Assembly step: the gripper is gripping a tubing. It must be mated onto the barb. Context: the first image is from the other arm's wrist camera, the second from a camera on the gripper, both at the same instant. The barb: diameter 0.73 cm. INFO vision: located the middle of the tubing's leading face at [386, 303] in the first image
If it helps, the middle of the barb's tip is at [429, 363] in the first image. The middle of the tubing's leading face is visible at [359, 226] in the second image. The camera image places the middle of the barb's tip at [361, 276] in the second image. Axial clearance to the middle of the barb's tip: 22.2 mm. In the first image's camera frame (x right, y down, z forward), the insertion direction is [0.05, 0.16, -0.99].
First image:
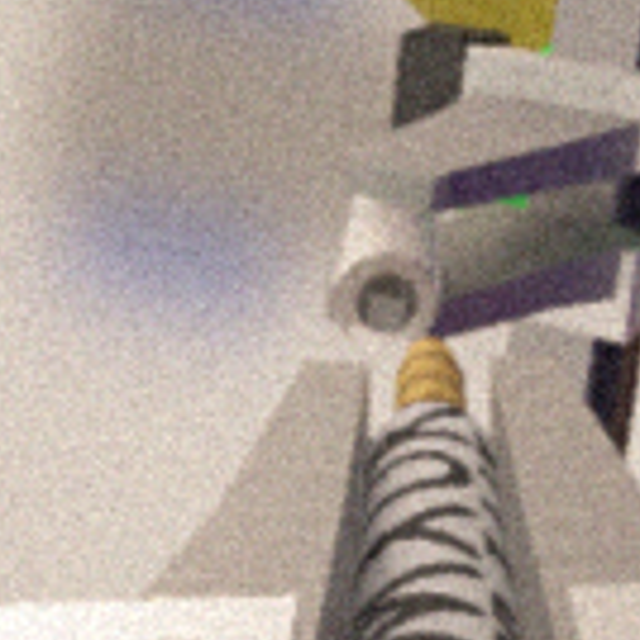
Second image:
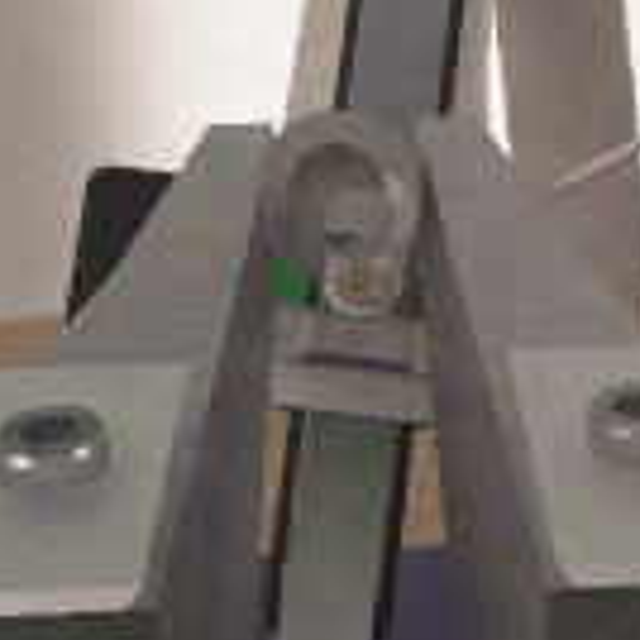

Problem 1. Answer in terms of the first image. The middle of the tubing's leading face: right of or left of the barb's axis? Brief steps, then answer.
Leading end at [386, 303], barb at [429, 363]
Gap along the axis ≈ 22.2 mm
Pushed straight on, it lands at [382, 359]
Its miss has a component of 47.5 px left
Scale that way ≈ 9.38 px/mm
Offset = 47.5 / 9.38 = 5.1 mm
Final answer: Left

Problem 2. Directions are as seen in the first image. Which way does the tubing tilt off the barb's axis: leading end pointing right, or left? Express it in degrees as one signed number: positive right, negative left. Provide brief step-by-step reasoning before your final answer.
Leading end at [386, 303]
50 mm back along its center line: [393, 210]
If it were straight, that would be at [393, 217]
The difference has a component of 0.0 px left
At about 6.47 px/mm, that's 0.0 / 6.47 = 0.0 mm
Its tail end leans asin(0.0 / 50) = 0° that way
Final answer: 0

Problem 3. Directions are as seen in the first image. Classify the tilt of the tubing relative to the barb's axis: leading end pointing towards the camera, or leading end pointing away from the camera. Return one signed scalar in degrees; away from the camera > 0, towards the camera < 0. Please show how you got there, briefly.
Leading end at [386, 303]
50 mm back along its center line: [393, 210]
If it were straight, that would be at [393, 217]
The difference has a component of 6.9 px towards the camera
At about 6.28 px/mm, that's 6.9 / 6.28 = 1.1 mm
Its tail end leans asin(1.1 / 50) = 1° that way, so its leading end points away from the camera
Final answer: +1
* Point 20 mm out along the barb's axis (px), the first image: [428, 312]
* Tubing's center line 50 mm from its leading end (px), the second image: [337, 194]
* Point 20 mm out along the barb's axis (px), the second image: [359, 274]
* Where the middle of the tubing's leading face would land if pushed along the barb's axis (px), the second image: [361, 234]

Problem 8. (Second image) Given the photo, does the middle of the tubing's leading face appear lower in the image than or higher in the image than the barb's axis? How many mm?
Higher, 5.1 mm

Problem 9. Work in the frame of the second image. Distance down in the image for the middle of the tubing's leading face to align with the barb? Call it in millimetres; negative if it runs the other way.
+5.1
